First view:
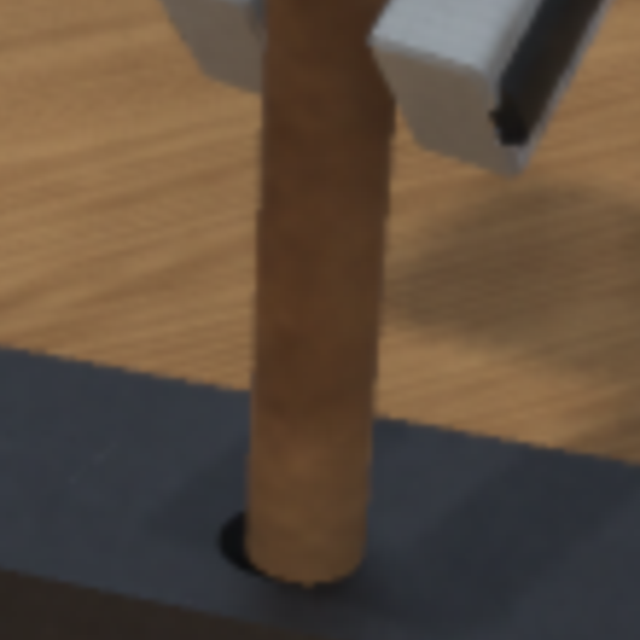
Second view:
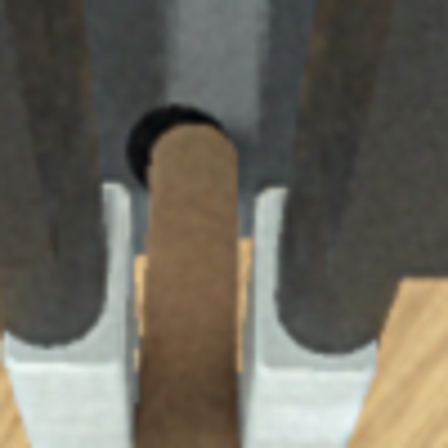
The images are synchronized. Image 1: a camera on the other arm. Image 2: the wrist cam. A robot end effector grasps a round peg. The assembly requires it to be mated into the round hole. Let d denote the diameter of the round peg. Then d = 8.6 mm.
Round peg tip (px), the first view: [305, 545]
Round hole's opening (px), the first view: [290, 540]
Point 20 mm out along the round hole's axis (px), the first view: [297, 295]
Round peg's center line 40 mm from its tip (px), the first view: [332, 42]
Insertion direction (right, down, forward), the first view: [-0.01, 0.87, 0.49]
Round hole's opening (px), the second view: [178, 153]
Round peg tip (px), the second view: [194, 163]
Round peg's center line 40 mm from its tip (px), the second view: [187, 414]
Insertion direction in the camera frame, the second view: [0.08, -0.58, 0.81]
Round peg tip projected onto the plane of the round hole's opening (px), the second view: [195, 160]
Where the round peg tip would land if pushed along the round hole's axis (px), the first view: [305, 552]

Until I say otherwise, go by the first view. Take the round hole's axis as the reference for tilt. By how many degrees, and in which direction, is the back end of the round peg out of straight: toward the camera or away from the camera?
5.2°, toward the camera

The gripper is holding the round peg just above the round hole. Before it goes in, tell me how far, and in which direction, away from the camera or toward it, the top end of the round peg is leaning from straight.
5.2 degrees, toward the camera

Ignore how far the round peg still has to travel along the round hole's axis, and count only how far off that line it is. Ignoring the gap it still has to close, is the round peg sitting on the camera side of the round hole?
Yes
